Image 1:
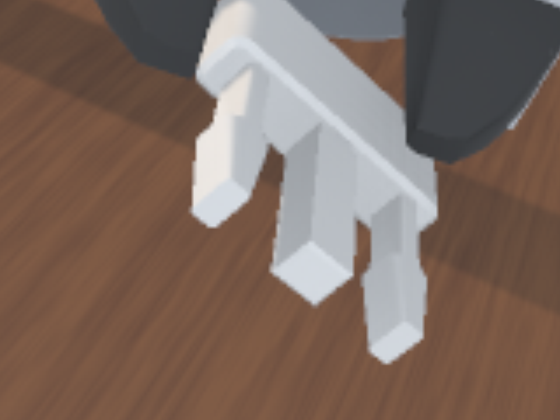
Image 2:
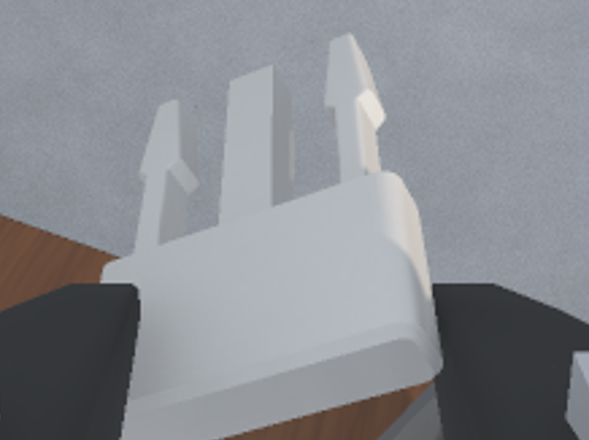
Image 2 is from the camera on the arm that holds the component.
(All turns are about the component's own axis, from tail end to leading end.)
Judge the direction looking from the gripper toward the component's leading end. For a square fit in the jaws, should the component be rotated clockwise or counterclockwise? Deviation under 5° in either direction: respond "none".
clockwise
